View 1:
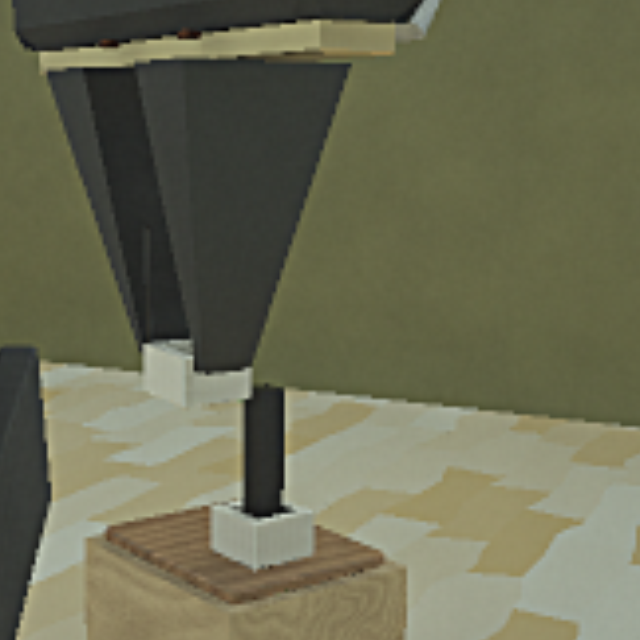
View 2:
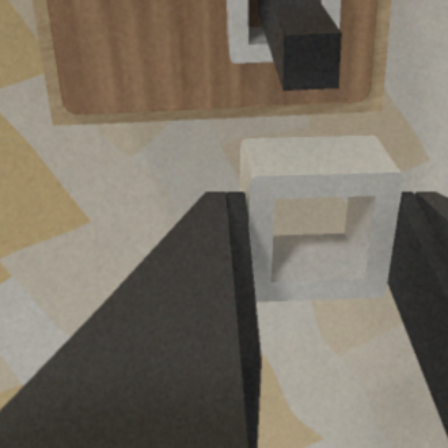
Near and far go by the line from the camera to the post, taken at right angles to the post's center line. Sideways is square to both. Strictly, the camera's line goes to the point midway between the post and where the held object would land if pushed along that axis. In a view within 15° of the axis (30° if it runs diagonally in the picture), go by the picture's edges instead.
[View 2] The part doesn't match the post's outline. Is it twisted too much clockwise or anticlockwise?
clockwise

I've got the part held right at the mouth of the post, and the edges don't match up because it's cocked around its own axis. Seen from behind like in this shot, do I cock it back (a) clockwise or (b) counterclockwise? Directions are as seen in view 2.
b

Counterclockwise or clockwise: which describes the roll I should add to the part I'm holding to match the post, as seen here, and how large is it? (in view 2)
Counterclockwise, 2.3°.

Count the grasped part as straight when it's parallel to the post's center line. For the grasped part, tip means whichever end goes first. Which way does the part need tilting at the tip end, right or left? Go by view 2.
Right

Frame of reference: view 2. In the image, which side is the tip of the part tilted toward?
Left

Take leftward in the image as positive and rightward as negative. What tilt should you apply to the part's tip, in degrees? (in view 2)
-2.3°

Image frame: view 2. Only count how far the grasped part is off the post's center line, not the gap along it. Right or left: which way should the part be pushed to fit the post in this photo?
It should be pushed to the right.

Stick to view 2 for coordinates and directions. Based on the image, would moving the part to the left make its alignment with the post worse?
Yes

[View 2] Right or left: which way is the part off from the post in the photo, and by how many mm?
Left, 6.7 mm

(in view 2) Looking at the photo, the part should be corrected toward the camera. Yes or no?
Yes

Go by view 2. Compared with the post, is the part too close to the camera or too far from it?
Too far

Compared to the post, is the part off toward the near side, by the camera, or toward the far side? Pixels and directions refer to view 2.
Toward the far side, 17.4 mm.
